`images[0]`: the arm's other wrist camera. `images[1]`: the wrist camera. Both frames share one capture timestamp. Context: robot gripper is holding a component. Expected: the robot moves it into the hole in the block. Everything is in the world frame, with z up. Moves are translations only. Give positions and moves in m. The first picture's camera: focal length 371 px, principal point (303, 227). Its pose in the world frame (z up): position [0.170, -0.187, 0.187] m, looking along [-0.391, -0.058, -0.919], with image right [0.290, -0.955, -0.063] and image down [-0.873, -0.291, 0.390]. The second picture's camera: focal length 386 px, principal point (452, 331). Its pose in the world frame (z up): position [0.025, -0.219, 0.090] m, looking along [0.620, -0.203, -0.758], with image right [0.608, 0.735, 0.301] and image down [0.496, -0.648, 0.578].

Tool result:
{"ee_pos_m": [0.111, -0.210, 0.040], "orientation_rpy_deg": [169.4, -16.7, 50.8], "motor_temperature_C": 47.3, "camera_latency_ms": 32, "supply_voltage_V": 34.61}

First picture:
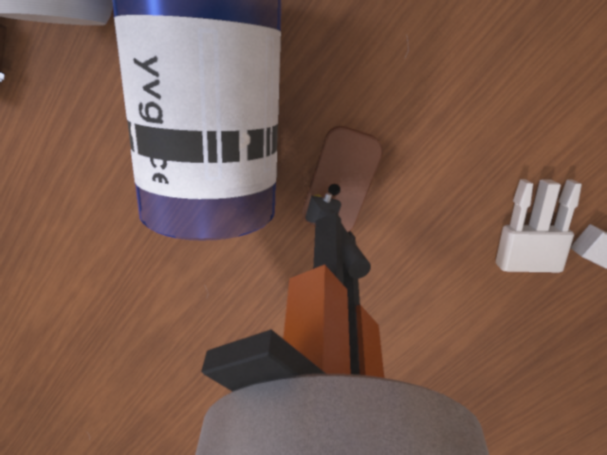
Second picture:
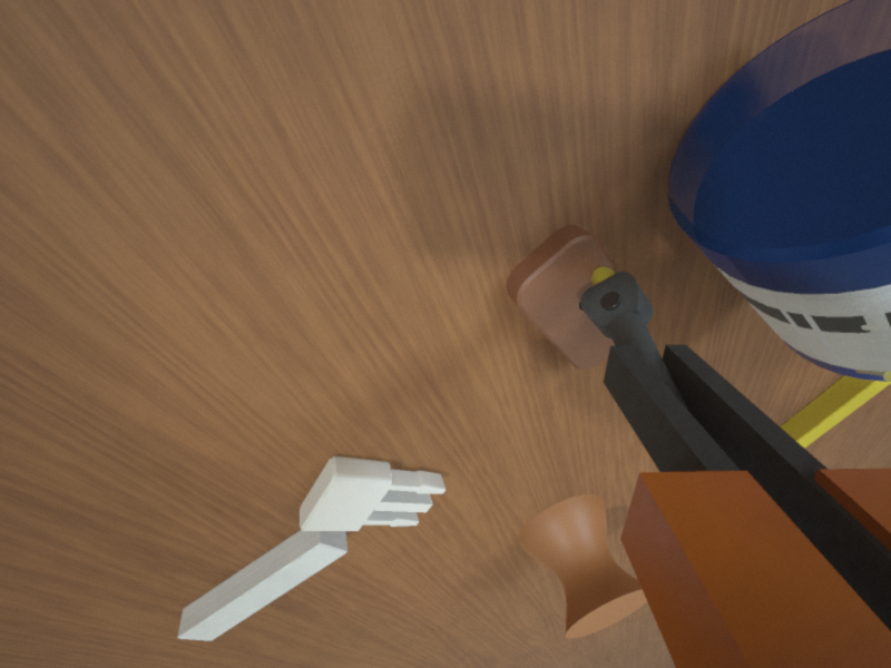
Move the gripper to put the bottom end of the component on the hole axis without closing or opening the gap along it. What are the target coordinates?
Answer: [0.118, -0.217, 0.040]
